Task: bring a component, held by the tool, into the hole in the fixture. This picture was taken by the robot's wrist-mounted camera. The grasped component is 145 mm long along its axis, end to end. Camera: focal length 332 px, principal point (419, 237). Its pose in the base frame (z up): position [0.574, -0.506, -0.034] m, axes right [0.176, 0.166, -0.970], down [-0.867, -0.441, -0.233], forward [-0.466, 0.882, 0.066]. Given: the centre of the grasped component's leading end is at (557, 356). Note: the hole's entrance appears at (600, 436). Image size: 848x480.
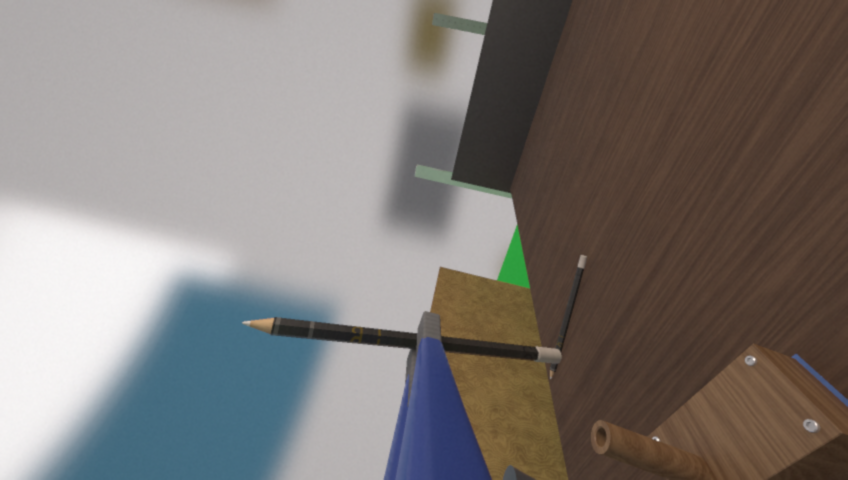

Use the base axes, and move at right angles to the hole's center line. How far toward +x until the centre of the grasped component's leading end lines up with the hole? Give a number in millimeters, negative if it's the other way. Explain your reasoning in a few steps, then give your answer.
Move toward the bottom of the picture ≈ 27.8 mm, along [-0.72, -0.69, 0.09]
Move away from the viewer ≈ -12.6 mm, along [-0.68, 0.72, 0.09]
x: 27.8 × -0.72 + -12.6 × -0.68 = -11.4 mm
Answer: -11.4
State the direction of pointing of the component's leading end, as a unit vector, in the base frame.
[-0.15, 0.34, -0.93]
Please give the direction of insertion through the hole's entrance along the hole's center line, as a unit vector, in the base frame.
[-0.13, 0.00, -0.99]
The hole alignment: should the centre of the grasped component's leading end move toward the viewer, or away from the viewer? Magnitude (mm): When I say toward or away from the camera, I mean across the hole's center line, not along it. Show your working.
Leading end at (557, 356), hole at (600, 436)
Gap along the axis ≈ 19.9 mm
Pushed straight in, it lands at (595, 369)
Its miss has a component of 17.1 px away from the viewer
Scale that way ≈ 1.36 px/mm
Offset = 17.1 / 1.36 = 12.6 mm
Answer: toward, 12.6 mm
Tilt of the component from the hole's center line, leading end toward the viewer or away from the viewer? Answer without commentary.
away
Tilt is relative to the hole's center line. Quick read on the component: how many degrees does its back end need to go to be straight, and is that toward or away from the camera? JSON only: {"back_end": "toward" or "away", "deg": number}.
{"back_end": "away", "deg": 16}
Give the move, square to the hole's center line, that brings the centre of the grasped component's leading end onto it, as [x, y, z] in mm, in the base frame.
[-11.3, -28.3, 1.5]
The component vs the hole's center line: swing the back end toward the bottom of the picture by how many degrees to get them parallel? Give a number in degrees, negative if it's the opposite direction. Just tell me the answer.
-12
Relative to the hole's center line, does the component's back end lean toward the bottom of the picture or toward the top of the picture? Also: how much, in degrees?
down, 12 degrees
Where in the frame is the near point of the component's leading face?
(561, 356)
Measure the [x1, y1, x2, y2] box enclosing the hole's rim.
[594, 427, 605, 446]
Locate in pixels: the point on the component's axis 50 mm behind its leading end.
(470, 347)
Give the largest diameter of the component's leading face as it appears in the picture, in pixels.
11 px
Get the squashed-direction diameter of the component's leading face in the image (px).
7 px
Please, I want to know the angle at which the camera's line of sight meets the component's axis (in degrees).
48 degrees
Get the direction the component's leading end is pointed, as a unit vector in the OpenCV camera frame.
[0.93, 0.20, 0.31]
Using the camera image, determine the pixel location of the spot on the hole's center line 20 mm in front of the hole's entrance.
(557, 421)
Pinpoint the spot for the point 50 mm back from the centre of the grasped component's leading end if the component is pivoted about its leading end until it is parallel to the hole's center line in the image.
(464, 322)
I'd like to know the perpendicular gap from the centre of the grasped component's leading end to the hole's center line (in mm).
30.5 mm
